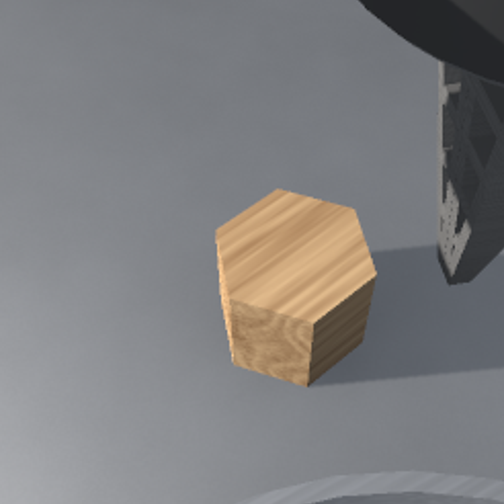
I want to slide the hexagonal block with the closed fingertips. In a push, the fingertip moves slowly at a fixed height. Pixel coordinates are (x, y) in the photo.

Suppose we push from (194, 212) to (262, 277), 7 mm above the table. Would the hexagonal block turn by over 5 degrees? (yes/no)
no
